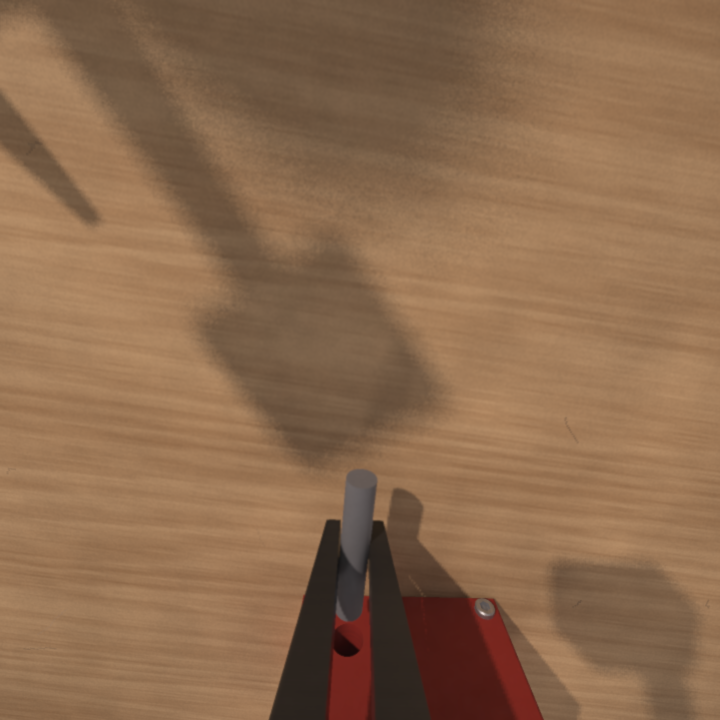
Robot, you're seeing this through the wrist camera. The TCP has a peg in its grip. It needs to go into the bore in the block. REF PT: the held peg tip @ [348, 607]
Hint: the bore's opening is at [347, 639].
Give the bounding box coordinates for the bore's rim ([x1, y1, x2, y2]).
[331, 623, 363, 656]
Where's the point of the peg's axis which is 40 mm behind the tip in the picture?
[360, 495]
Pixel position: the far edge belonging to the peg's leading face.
[349, 594]
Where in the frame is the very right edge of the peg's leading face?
[362, 608]
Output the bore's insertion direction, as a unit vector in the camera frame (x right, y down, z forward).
[-0.02, 0.97, 0.24]
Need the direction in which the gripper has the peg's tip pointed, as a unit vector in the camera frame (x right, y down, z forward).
[-0.09, 0.95, 0.29]
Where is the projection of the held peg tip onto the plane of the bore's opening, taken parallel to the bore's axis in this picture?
[348, 642]
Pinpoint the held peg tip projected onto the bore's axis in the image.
[348, 605]
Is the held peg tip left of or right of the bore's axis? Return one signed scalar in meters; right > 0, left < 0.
0.0002
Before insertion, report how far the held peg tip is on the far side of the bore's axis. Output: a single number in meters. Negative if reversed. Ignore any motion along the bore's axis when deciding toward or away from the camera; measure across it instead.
-0.0007
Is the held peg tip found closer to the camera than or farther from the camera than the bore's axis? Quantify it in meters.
Closer, 0.0007 m
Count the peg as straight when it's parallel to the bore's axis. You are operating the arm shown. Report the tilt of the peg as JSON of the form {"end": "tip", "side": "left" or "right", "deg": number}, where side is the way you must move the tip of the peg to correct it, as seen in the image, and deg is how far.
{"end": "tip", "side": "right", "deg": 3}
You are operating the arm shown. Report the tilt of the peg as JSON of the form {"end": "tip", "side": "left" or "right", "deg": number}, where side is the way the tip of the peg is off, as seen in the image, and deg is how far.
{"end": "tip", "side": "left", "deg": 3}
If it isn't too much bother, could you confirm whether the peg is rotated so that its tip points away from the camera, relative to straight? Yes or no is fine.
Yes
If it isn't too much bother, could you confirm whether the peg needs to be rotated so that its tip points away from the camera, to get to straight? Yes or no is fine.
No
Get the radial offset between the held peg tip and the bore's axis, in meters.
0.0008 m
